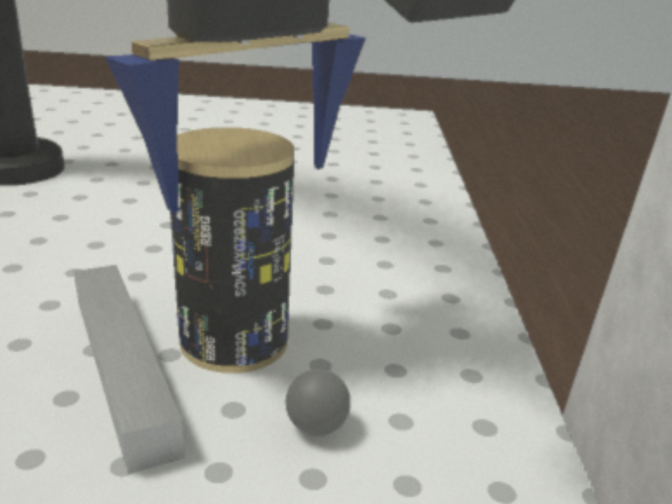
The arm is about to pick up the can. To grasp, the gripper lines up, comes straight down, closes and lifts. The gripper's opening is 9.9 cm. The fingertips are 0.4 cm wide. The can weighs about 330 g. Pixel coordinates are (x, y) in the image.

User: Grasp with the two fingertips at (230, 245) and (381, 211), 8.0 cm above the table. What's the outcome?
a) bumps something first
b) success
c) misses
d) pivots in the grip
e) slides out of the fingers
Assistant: a
